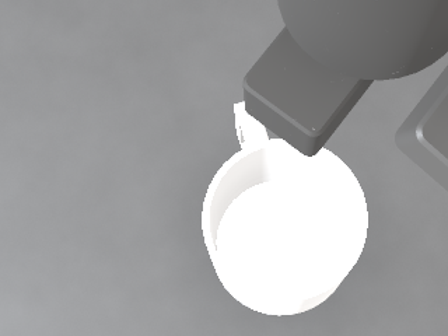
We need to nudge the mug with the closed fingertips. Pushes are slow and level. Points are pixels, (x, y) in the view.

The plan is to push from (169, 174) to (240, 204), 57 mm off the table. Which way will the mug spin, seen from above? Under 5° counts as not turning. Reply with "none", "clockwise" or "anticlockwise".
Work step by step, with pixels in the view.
In the view, it goes mostly right.
The center of mass is at (279, 224). Projected to the push's height, it's at (280, 219).
The push's line passes through the center of mass.
Pushing right, through the center of mass, slides it with almost no turn.
Answer: none
